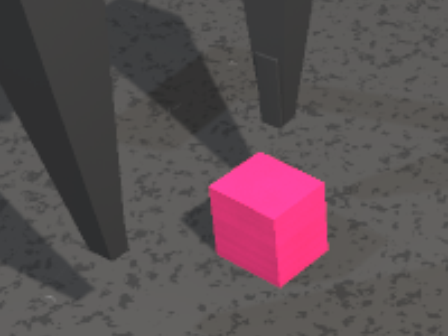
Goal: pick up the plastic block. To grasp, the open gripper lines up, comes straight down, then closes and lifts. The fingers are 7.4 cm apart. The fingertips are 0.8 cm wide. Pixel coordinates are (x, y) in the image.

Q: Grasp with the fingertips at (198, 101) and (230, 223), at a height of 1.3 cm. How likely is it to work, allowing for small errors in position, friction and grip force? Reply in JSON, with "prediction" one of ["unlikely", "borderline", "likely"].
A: {"prediction": "unlikely"}
